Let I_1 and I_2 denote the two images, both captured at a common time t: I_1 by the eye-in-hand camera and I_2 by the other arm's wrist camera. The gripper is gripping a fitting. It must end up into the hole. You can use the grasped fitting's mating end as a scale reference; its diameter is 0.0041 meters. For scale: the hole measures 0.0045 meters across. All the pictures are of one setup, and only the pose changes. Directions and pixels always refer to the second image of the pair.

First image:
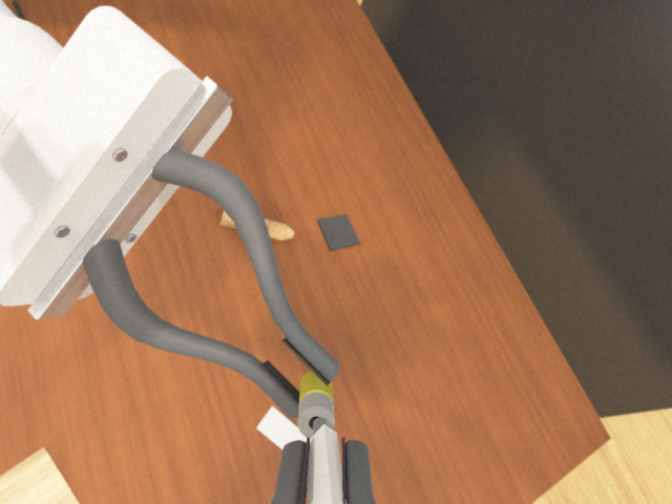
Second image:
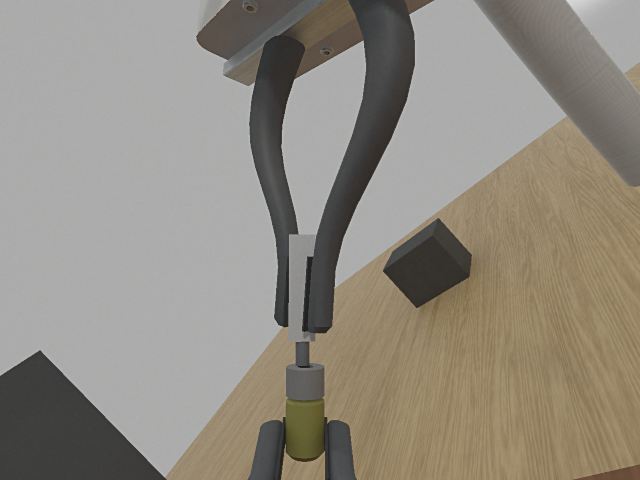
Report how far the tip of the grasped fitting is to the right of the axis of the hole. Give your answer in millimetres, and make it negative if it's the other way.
-0.8
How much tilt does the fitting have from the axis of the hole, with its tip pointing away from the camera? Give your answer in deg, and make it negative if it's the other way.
-3

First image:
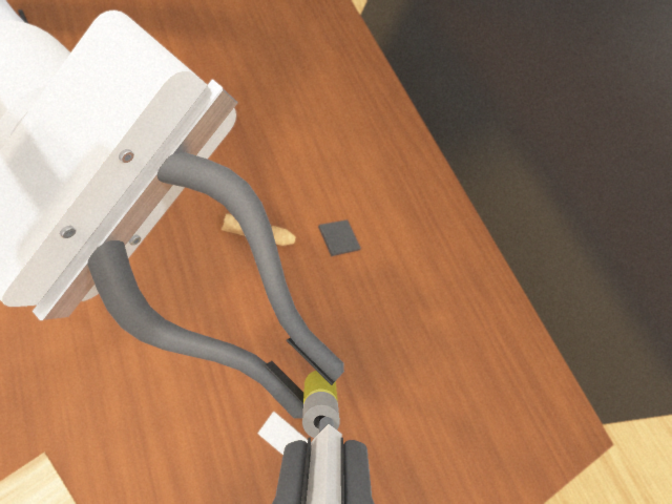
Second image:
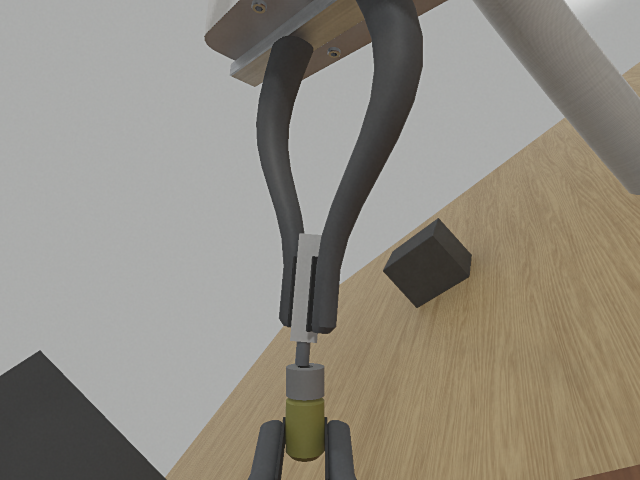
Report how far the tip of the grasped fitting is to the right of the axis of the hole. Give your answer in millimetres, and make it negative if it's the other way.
-1.0
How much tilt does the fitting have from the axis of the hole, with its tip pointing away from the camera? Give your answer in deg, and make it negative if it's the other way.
0

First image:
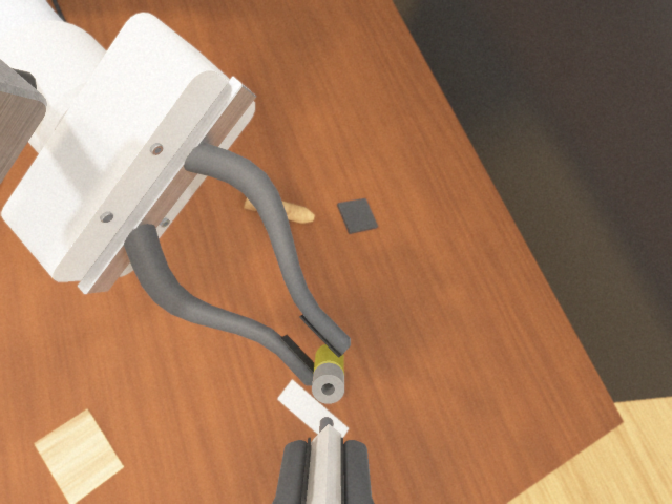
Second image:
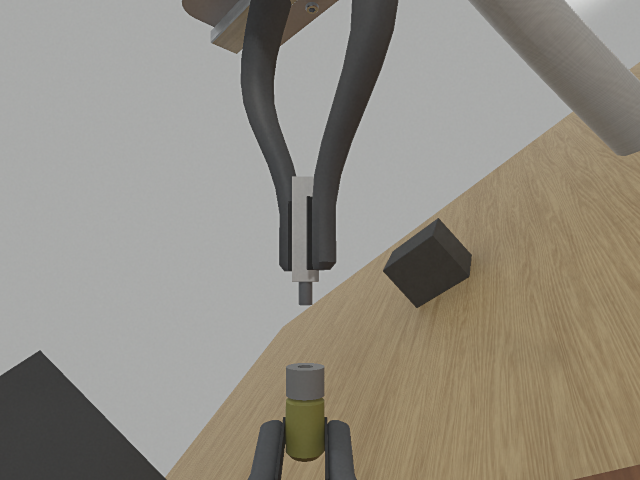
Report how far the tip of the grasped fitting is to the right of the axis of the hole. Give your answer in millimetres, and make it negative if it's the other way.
0.0
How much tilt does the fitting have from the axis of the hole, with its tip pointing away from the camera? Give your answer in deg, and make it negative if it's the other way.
0
